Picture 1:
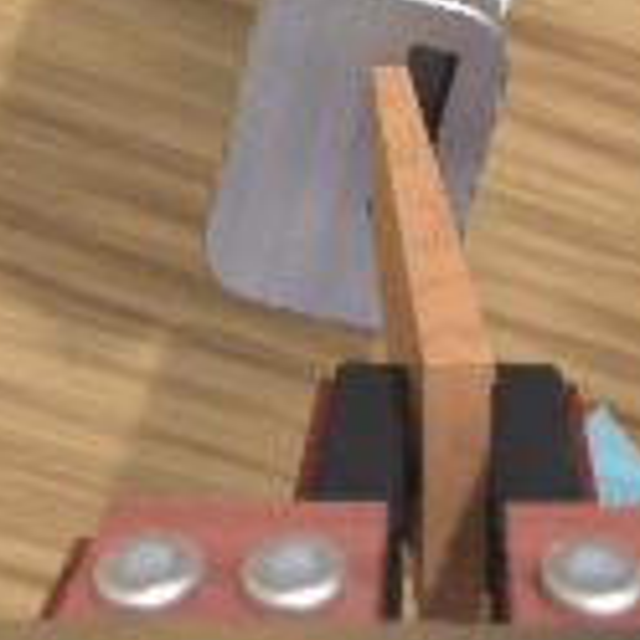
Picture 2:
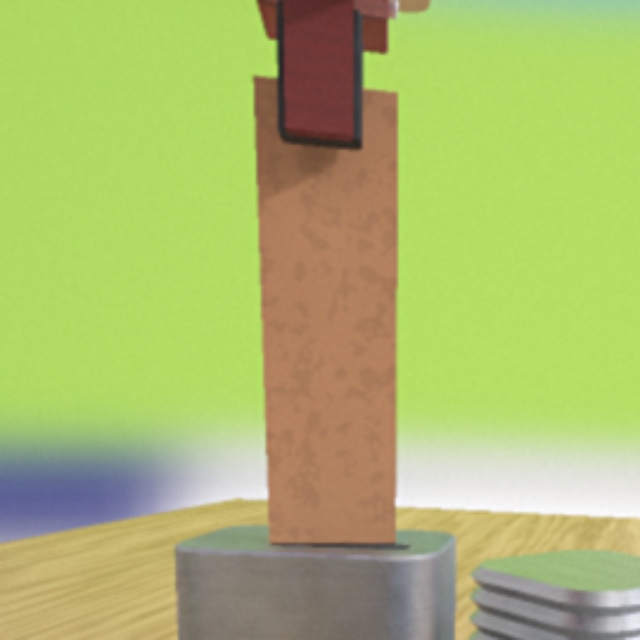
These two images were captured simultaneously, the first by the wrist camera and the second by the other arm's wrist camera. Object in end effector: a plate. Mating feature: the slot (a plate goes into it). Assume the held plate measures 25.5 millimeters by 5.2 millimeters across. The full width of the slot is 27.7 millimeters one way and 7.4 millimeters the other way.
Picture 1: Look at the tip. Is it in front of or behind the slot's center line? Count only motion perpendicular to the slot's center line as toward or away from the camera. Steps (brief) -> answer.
Picture 1: tip at (388, 147), slot at (412, 134)
Picture 2: tip at (334, 540), slot at (342, 545)
Let g be the gap along the axis, d the offset away from picture 1's camera, and s the offset to the right in picture 1
s ≈ -3.2 mm
In picture 1 it looks 2.2 mm out along the axis: 0.31 g + 0.95 d + 0.03 s = 2.2
In picture 2 it looks 1.0 mm out along the axis: 0.99 g + 0.03 d - 0.15 s = 1.0
Solving: g = 0.5 mm, d = 2.3 mm
=> Behind

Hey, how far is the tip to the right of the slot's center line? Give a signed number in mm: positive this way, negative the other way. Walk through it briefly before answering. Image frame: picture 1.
Tip at (388, 147), slot at (412, 134)
Gap along the axis ≈ 0.4 mm
Pushed straight in, it lands at (388, 146)
Its miss has a component of 21.6 px to the left
Scale that way ≈ 6.69 px/mm
Offset = 21.6 / 6.69 = 3.2 mm
=> -3.2

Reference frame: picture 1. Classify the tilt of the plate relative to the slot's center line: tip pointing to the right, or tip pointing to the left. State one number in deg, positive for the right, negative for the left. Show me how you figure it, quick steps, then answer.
Tip at (388, 147)
50 mm back along its center line: (416, 295)
If it were straight, that would be at (361, 295)
The difference has a component of 54.4 px to the right
At about 9.3 px/mm, that's 54.4 / 9.3 = 5.8 mm
Its rear end leans asin(5.8 / 50) = 7° that way, so its tip points to the left
=> -7

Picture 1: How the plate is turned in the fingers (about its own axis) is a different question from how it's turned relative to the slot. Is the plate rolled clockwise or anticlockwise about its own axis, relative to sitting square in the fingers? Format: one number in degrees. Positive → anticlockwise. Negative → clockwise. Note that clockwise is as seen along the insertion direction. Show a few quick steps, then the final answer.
Across its tip, its midline runs from (371, 147) to (406, 146)
Square in the fingers, that would run from (371, 147) to (406, 146)
So it's rolled about 0°
=> 0

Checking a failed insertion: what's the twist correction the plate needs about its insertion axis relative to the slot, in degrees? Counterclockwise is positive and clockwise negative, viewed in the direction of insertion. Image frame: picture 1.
-14°

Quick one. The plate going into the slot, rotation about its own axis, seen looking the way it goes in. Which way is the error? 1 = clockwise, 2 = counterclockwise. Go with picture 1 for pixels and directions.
2
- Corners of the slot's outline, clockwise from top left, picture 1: (411, 42), (460, 54), (413, 224), (366, 212)
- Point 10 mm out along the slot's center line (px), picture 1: (409, 156)
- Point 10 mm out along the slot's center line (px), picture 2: (342, 497)
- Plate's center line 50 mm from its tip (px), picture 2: (330, 294)
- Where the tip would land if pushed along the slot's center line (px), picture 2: (334, 542)
